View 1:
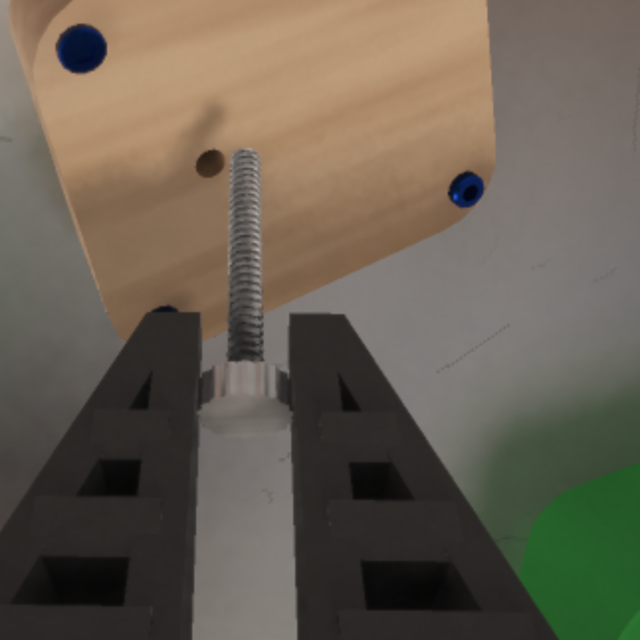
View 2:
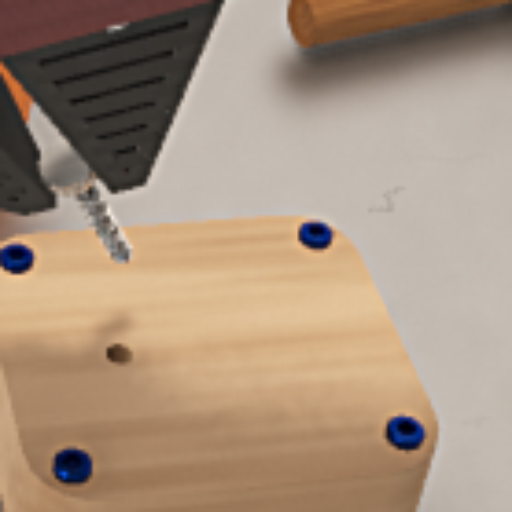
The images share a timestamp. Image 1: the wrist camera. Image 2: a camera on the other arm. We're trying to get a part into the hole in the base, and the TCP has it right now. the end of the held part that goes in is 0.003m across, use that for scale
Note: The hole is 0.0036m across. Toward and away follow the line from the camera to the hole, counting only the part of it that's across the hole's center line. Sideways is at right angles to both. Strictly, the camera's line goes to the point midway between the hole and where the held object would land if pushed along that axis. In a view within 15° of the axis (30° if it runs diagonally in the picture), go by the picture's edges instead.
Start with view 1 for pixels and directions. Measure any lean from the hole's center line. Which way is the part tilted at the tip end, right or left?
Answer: Right

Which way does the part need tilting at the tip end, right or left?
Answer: Left

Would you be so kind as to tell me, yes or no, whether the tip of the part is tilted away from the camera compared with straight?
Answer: No

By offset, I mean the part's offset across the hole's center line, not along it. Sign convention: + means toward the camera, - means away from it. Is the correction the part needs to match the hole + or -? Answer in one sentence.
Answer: The correction is -.

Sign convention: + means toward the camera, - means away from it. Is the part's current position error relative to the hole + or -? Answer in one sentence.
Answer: The error is +.
